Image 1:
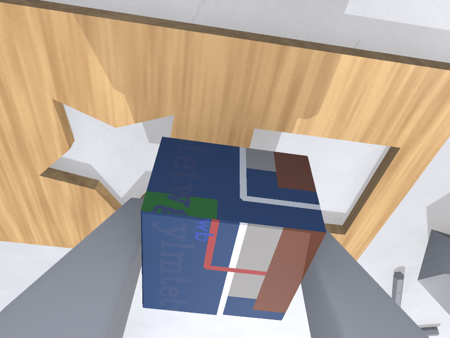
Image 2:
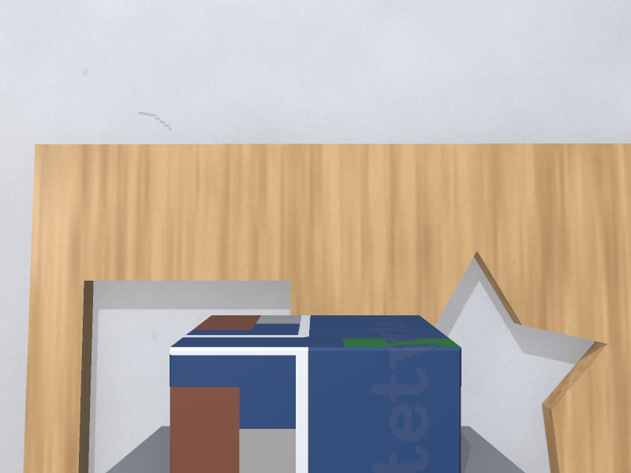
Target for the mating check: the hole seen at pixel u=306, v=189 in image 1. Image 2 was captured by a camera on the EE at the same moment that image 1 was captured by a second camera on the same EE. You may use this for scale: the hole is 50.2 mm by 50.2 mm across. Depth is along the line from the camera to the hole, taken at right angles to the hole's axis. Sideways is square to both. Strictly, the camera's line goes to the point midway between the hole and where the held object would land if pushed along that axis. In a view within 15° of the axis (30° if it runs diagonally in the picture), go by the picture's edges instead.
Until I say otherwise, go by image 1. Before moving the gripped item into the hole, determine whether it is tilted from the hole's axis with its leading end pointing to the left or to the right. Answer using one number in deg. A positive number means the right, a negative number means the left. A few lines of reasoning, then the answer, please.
Leading end at (225,197)
30 mm back along its center line: (222,274)
If it were straight, that would be at (222,277)
The difference has a component of 1.1 px to the right
At about 3.57 px/mm, that's 1.1 / 3.57 = 0.3 mm
Its tail end leans asin(0.3 / 30) = 1° that way, so its leading end points to the left
=> -1

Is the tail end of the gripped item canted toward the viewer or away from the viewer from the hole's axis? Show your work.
If it were straight, the gripped item would be seen about 48° from end-on
It's seen about 45° from end-on
Its tail end leans 48 - 45 = 3° toward the viewer, so its leading end points away from the viewer
=> toward

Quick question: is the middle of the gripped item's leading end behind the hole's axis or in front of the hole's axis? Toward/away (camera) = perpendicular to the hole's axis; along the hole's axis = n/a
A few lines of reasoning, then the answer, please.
Image 1: leading end at (225,197), hole at (306,189)
Image 2: leading end at (315,418), hole at (185,385)
Let g be the gap along the axis, d the offset away from image 1's camera, and s the offset to the right in image 1
s ≈ -29.0 mm
In image 1 it looks -1.7 mm out along the axis: 0.74 g + 0.66 d + 0.1 s = -1.7
In image 2 it looks 23.7 mm across the axis (down is positive): -0.9 d - 0.44 s = 23.7
Solving: g = 12.5 mm, d = -12.2 mm
=> in front

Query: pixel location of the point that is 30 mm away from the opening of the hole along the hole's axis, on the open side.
(318,258)

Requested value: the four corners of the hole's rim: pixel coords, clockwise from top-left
(254,128), (400,147), (344,234), (231,222)

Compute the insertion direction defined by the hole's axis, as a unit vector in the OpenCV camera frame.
[0.03, -0.69, 0.72]

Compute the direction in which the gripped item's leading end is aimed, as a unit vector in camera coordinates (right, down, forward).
[0.03, -0.64, 0.77]

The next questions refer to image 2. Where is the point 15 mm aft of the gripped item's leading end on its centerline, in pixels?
(315,449)

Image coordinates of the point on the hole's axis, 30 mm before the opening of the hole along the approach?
(139,426)

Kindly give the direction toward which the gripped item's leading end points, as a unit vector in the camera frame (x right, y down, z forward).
[0.00, 0.00, 1.00]

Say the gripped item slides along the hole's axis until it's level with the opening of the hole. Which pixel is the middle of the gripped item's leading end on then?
(315,402)

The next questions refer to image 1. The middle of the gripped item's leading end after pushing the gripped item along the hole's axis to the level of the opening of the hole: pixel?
(226,171)
